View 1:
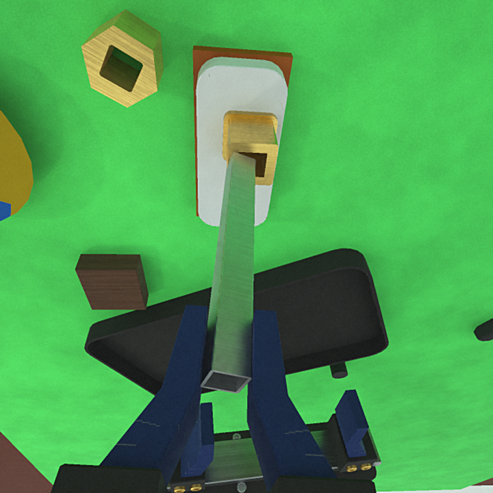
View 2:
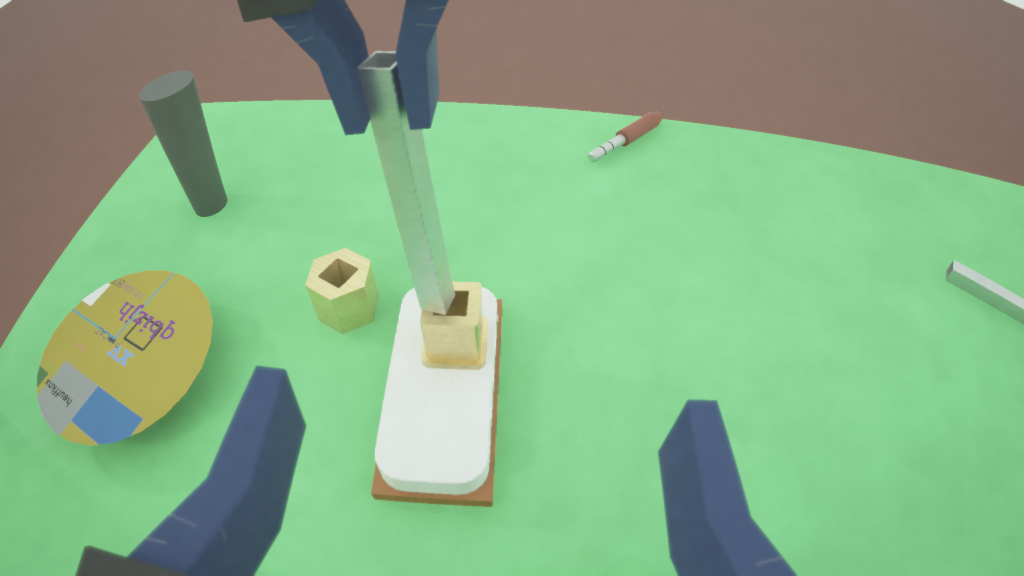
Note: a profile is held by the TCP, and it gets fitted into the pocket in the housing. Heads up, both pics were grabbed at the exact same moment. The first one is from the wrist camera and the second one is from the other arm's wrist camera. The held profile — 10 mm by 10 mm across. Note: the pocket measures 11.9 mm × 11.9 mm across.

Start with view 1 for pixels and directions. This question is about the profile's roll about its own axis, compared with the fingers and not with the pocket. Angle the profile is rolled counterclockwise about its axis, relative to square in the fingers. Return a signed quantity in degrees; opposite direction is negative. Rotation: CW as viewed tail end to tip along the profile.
-16
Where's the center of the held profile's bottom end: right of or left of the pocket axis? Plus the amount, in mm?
Left, 4.7 mm
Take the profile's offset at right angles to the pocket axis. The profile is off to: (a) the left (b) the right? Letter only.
a
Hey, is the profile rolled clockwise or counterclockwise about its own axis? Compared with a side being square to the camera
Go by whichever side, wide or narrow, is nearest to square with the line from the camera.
Clockwise
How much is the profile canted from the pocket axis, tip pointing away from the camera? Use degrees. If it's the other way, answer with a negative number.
1
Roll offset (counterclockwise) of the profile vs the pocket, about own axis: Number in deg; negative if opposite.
-16
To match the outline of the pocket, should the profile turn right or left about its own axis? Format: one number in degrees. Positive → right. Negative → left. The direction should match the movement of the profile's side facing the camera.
-16
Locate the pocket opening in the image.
(251, 165)
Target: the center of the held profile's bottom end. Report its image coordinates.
(240, 165)
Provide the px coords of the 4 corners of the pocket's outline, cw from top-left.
(238, 151), (267, 153), (264, 177), (236, 176)
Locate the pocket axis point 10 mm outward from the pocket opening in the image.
(253, 178)
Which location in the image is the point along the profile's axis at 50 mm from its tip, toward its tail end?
(234, 251)
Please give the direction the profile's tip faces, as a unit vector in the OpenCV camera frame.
[0.03, -0.71, 0.70]
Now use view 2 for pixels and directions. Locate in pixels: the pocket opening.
(451, 302)
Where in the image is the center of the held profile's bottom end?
(437, 301)
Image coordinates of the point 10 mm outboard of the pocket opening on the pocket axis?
(449, 283)
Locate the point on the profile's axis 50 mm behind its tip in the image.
(411, 191)
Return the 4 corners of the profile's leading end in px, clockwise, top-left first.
(430, 288), (455, 293), (445, 314), (419, 309)
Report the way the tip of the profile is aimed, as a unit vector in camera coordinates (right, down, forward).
[0.07, 0.66, 0.74]
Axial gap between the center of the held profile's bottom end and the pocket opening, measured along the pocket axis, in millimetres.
0.6 mm
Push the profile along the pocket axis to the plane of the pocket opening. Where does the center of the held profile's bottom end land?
(438, 302)
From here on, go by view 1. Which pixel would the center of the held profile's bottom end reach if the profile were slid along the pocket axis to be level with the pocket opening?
(240, 164)
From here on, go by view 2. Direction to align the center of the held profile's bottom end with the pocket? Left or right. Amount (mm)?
Right, 4.7 mm
